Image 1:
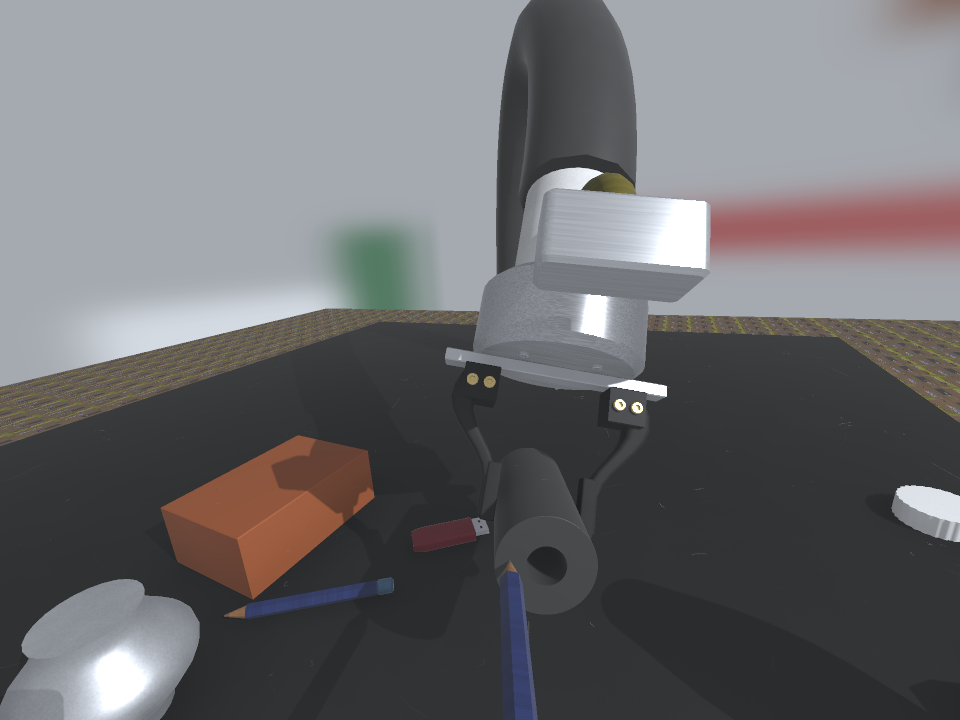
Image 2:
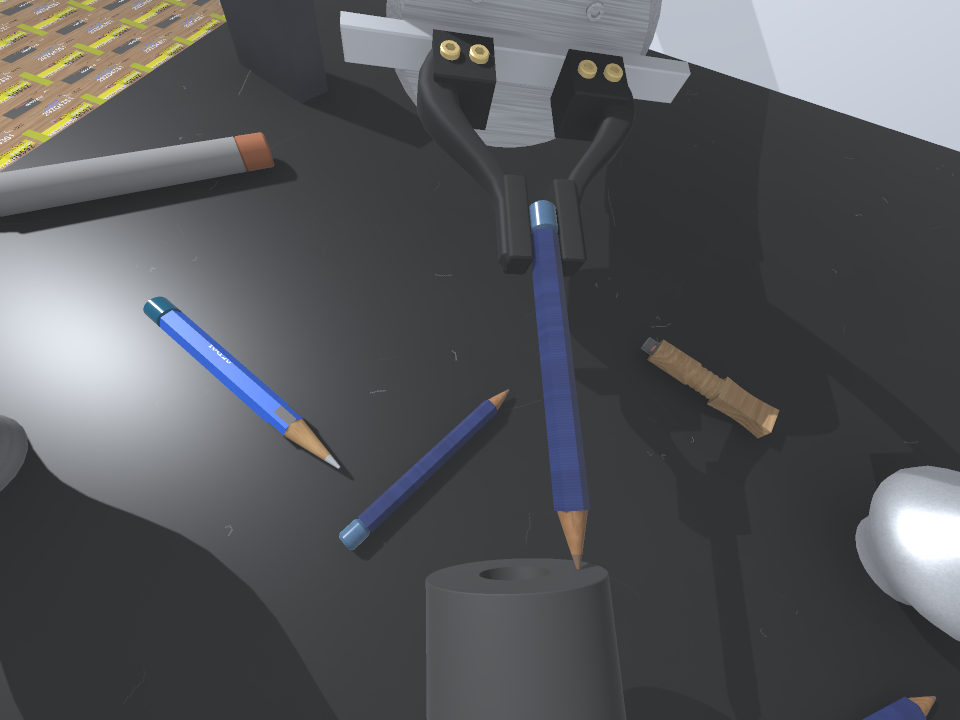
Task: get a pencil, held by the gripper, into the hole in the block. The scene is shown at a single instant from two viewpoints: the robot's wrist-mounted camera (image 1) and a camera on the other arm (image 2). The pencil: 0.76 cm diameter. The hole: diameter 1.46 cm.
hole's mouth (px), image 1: (546, 566)
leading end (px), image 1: (509, 561)
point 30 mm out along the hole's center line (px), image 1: (559, 626)
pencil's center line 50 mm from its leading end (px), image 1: (517, 679)
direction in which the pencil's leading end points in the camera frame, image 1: [0.03, -0.08, 1.00]
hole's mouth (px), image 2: (514, 572)
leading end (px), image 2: (578, 568)
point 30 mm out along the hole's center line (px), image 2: (505, 426)
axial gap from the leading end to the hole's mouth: 0.2 mm
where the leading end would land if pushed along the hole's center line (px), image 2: (578, 569)
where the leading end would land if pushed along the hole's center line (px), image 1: (509, 561)
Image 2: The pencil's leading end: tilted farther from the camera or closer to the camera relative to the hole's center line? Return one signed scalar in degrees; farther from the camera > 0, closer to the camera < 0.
0
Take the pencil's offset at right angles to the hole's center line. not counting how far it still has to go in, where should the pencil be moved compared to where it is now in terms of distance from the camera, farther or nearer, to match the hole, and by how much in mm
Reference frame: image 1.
farther, 3.4 mm
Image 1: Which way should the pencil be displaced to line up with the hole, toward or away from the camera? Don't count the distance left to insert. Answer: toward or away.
away
